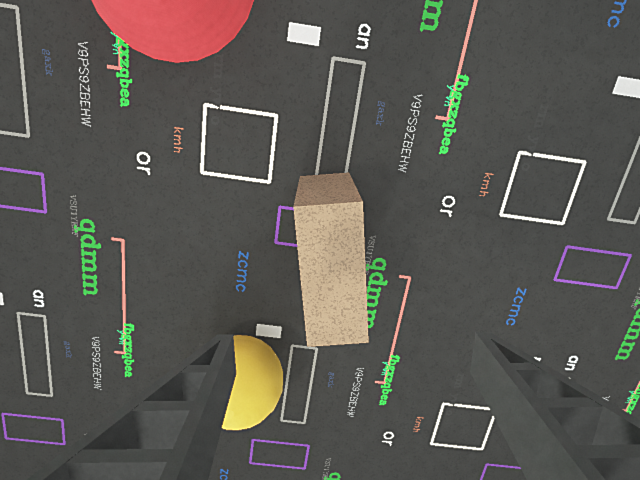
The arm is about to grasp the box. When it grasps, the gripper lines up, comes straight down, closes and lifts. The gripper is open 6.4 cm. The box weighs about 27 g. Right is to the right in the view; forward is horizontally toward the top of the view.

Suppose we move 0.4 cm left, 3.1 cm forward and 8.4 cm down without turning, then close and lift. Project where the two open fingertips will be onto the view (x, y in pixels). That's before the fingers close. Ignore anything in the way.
(257, 181) and (402, 180)

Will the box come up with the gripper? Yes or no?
Yes

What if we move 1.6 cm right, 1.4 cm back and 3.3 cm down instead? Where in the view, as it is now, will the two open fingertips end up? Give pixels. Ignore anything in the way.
(301, 331) and (479, 330)

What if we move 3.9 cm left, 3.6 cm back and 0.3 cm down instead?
(118, 448) and (328, 446)

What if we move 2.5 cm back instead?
(241, 429) and (461, 427)
